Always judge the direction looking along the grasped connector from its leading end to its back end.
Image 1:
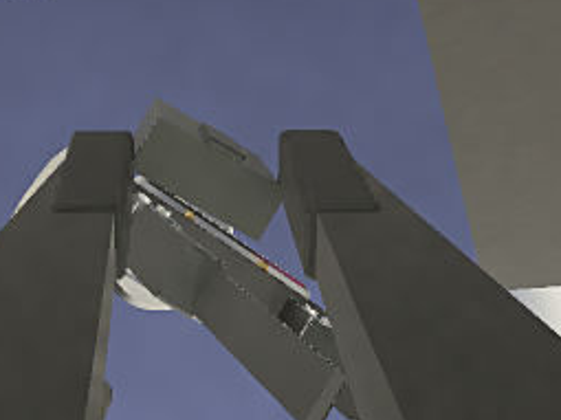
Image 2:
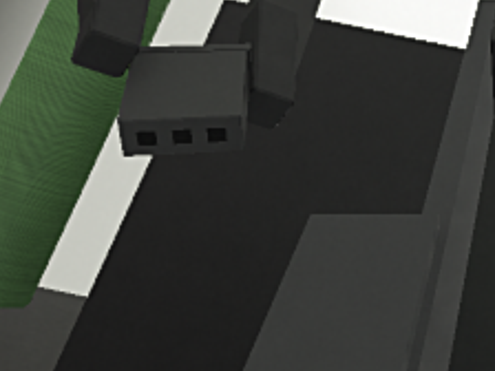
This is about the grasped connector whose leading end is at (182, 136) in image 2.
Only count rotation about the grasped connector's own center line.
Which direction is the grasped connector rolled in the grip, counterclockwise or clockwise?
Counterclockwise

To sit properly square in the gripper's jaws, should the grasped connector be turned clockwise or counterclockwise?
Clockwise
